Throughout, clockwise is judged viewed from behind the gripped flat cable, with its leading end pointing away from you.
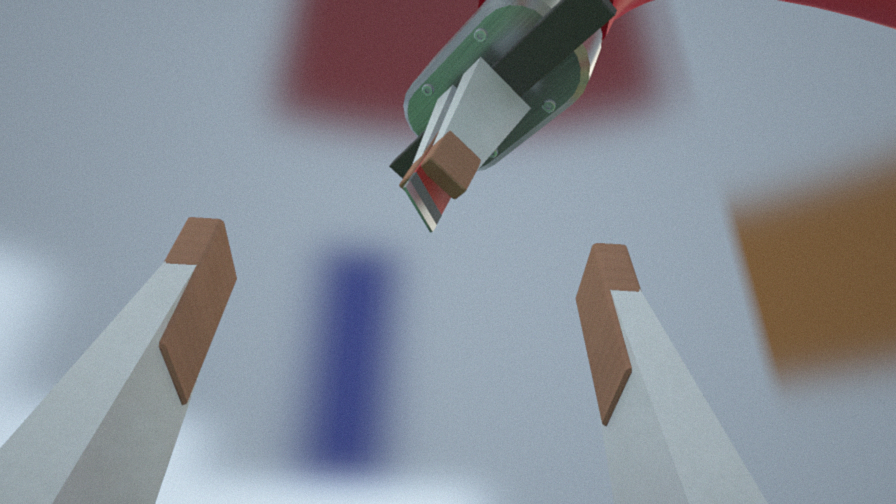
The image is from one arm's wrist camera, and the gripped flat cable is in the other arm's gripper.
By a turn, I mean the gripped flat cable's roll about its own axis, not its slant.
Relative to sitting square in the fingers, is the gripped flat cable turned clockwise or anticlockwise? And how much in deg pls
Anticlockwise, 18 degrees
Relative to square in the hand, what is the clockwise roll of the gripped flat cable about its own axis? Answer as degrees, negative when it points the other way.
-18
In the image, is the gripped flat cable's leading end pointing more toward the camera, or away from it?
Toward
